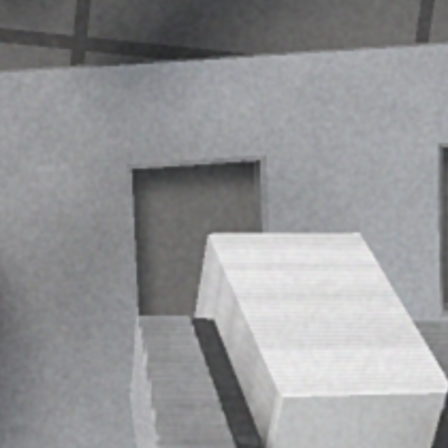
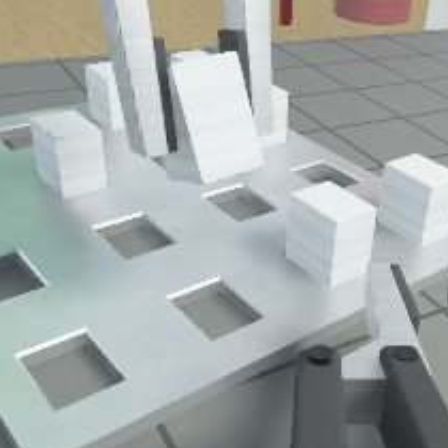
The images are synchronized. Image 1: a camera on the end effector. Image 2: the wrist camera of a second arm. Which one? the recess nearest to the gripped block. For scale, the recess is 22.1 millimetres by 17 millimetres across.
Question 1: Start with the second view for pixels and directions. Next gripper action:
Swing the gripped block's back end 15° to the right and 17° nearer to the camera, pivoting on its leading end. Turn it 6° anticlockwise, as seen from its back end. Then guide it straight in.
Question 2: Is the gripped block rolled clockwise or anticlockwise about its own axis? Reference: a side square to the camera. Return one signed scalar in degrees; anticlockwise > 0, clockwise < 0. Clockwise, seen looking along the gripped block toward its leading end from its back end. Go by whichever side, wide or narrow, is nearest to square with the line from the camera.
24
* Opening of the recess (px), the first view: [200, 248]
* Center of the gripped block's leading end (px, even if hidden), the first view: [266, 316]
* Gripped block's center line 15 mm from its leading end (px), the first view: [306, 402]
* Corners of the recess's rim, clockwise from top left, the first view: [132, 169], [261, 161], [266, 325], [140, 335]
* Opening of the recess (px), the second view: [216, 306]
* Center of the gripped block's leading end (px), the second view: [215, 174]
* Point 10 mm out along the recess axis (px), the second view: [216, 276]
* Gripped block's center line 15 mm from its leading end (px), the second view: [199, 113]
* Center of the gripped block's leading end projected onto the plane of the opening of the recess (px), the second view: [216, 306]
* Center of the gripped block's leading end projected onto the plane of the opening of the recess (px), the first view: [200, 248]
